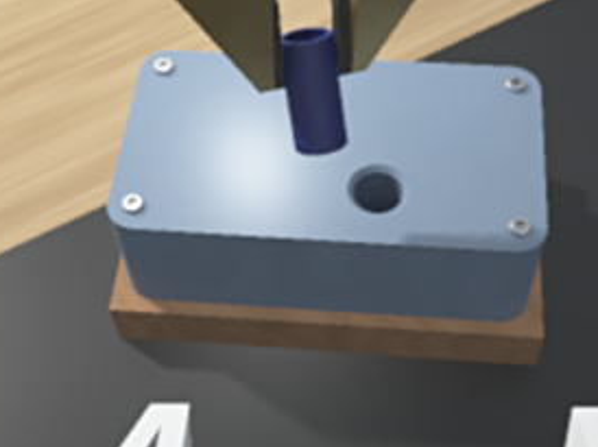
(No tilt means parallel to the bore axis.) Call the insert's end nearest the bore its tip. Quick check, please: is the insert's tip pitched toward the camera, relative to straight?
Yes

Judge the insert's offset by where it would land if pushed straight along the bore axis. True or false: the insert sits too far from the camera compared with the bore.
False

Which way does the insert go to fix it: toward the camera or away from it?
Away from the camera, 3.9 mm.

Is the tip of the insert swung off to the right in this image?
Yes.

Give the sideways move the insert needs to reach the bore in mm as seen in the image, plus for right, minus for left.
+11.2 mm

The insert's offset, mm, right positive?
-11.2 mm
